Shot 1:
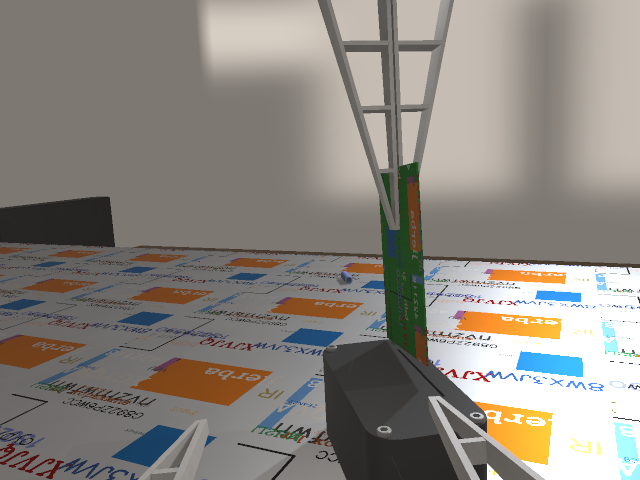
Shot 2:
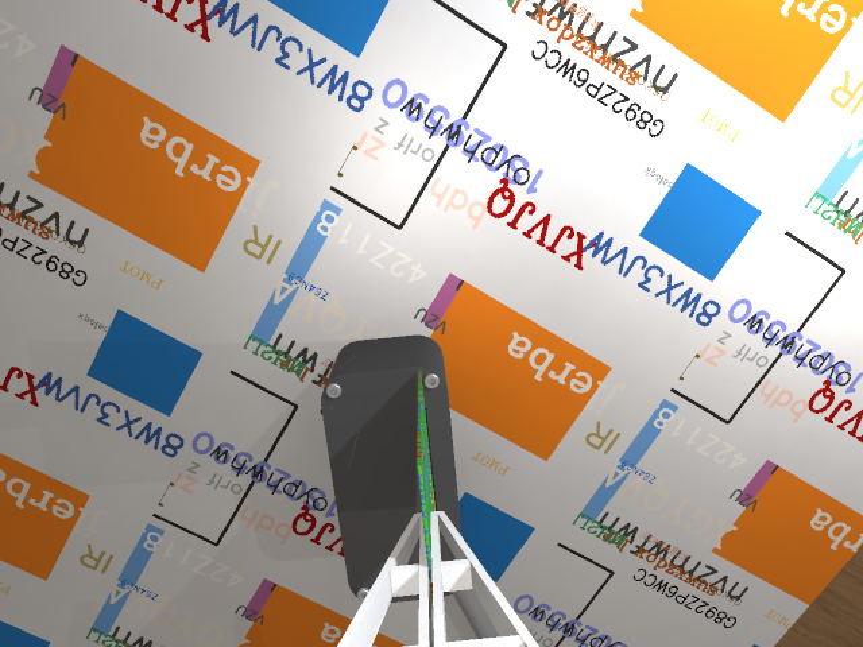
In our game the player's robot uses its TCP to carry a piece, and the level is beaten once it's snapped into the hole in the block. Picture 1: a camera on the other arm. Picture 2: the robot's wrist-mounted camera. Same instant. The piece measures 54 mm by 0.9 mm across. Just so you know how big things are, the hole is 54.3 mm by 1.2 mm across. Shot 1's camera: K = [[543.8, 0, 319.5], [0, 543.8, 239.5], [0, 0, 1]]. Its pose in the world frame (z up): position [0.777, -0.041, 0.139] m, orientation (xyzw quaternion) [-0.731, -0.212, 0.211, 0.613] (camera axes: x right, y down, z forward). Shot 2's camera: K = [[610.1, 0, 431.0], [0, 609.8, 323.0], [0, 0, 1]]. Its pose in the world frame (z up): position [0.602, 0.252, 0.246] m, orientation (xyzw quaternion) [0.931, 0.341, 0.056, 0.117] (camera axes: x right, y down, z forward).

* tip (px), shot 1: x=405, y=350
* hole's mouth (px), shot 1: x=418, y=370
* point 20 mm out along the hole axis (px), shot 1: x=417, y=327
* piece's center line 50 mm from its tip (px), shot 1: x=400, y=244
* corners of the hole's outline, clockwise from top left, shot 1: x=397, y=350, x=400, y=350, x=444, y=395, x=441, y=395
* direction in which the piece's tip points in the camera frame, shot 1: [0.06, 1.00, 0.06]
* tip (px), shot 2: x=427, y=443
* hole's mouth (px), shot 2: x=431, y=476
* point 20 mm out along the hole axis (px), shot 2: x=433, y=505
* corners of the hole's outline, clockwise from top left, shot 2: x=423, y=411, x=426, y=411, x=440, y=536, x=436, y=537
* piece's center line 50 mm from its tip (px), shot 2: x=429, y=507
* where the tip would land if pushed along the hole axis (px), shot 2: x=427, y=438
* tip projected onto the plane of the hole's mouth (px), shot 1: x=406, y=358
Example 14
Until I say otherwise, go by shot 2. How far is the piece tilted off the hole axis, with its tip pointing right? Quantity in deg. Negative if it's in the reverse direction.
0.1
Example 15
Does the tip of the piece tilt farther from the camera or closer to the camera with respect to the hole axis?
farther
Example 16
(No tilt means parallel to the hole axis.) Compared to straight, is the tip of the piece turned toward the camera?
No
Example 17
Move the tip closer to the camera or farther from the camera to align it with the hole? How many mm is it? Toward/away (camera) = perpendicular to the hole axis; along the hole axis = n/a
farther, 15.2 mm
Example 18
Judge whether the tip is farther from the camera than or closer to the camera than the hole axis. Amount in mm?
closer, 15.2 mm
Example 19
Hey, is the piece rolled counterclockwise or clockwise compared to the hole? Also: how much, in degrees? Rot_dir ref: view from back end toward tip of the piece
0.0°
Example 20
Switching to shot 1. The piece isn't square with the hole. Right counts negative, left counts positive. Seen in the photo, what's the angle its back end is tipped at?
1.7°
